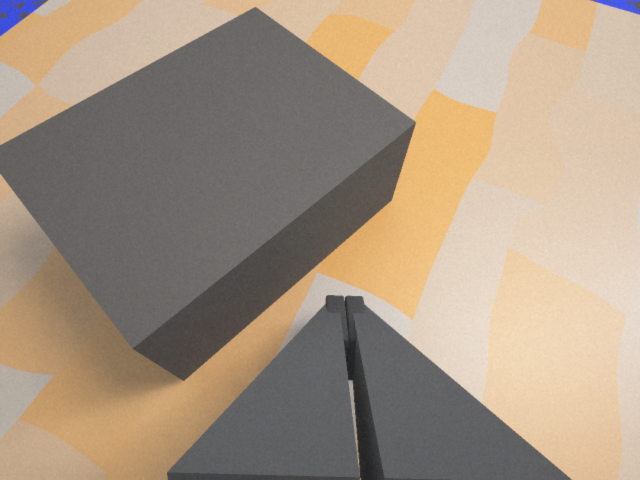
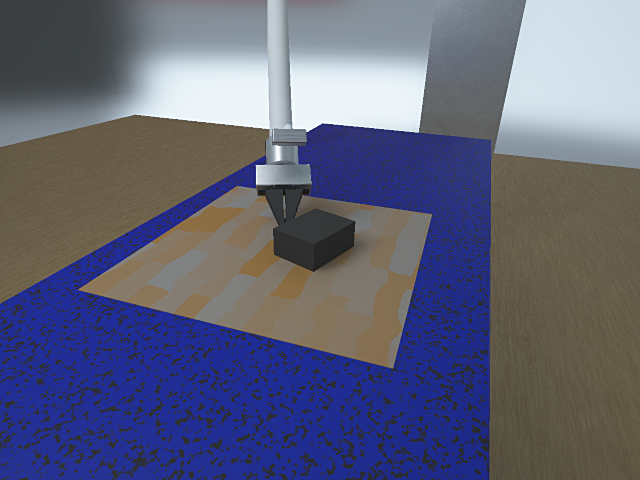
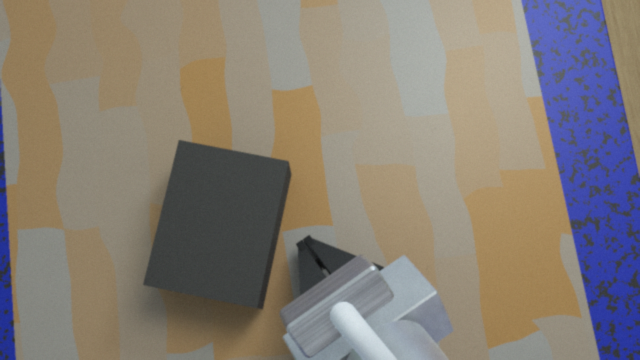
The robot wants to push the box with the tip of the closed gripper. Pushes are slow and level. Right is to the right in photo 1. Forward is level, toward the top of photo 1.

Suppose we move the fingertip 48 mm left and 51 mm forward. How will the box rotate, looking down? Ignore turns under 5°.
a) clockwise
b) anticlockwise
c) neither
c

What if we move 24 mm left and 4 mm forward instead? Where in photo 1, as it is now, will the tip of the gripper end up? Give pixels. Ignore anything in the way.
(272, 302)
